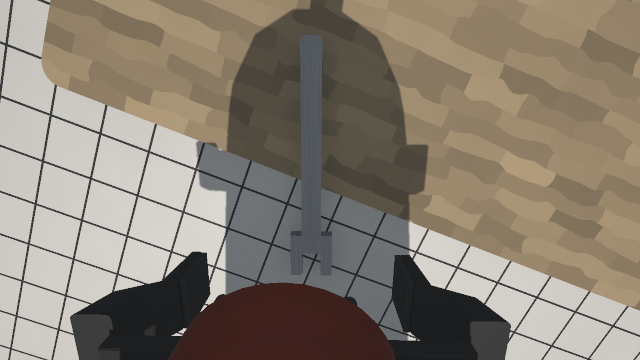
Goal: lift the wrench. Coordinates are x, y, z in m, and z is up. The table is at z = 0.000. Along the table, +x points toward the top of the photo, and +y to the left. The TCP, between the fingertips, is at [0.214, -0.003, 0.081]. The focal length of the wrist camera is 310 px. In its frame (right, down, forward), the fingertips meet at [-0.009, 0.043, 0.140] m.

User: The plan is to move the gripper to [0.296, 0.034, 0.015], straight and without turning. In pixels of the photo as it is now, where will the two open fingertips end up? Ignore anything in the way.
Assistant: [173, 88] and [313, 89]

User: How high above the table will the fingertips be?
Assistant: 0.015 m

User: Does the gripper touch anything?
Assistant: No.

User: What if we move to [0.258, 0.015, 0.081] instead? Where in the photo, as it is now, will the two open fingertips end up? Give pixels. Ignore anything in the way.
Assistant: [155, 178] and [353, 180]

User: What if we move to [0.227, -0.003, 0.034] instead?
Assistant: [235, 209] and [377, 211]

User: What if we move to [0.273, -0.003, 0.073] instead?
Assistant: [203, 139] and [397, 141]

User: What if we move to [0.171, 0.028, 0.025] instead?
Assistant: [197, 286] and [323, 288]
